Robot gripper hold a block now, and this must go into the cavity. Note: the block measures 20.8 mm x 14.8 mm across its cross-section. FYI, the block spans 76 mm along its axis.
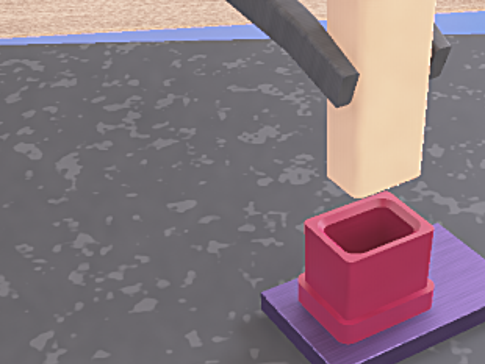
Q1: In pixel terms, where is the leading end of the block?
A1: [373, 174]

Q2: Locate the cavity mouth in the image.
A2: [369, 225]

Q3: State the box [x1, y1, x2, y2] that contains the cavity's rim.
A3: [319, 199, 419, 253]

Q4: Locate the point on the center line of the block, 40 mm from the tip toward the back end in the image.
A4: [380, 15]

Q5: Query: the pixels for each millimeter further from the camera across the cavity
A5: 2.2

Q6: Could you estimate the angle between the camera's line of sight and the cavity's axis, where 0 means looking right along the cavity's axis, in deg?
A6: 55°

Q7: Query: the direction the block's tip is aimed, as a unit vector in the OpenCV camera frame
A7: [0.01, 0.71, 0.71]

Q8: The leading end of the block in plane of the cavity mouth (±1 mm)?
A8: No

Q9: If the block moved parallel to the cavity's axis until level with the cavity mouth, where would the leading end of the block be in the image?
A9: [370, 229]

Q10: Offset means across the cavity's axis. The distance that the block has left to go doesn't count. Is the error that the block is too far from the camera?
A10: No

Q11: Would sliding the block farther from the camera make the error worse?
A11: No

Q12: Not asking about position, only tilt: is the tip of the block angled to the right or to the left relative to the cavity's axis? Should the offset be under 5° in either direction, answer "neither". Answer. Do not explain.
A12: neither

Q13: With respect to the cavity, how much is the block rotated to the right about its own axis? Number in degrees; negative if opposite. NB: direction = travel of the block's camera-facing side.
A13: 0
